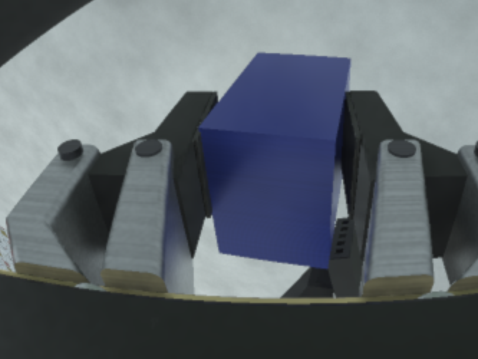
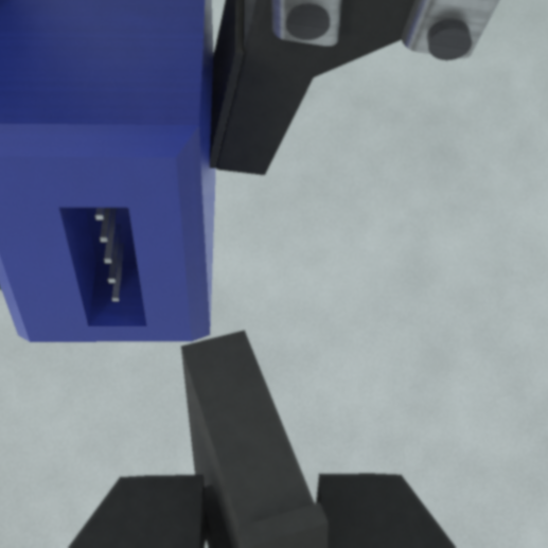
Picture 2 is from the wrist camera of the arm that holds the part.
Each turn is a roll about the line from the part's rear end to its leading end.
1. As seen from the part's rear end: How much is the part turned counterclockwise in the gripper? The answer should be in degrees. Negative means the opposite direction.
2.1

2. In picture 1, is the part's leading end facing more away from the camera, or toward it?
toward

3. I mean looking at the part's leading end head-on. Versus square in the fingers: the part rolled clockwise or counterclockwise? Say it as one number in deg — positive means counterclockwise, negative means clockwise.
-2.1

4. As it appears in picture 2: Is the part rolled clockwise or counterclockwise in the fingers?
counterclockwise

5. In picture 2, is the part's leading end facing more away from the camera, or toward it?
away
